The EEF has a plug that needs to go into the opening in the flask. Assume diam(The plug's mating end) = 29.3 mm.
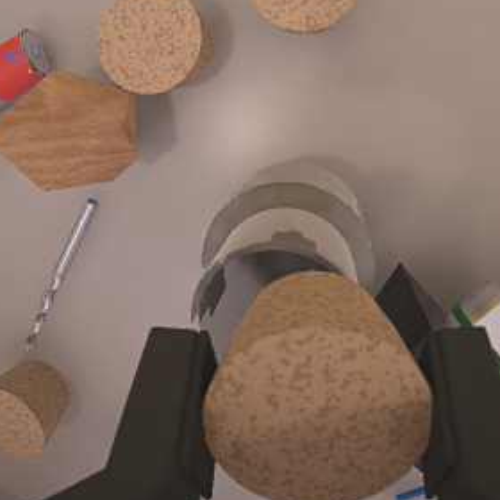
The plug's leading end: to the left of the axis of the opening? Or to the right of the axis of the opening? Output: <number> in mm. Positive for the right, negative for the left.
7.1
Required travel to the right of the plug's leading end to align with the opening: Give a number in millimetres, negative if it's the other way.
-7.1
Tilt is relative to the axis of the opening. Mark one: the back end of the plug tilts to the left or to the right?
right
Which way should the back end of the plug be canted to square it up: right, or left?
It should be canted left.
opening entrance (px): [276, 324]
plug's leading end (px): [313, 335]
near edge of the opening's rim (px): [283, 250]
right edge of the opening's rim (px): [355, 332]
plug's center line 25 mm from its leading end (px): [317, 410]
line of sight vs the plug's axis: 26°
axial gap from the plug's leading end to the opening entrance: 4.4 mm
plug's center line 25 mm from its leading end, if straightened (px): [311, 408]
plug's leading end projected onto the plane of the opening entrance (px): [313, 326]
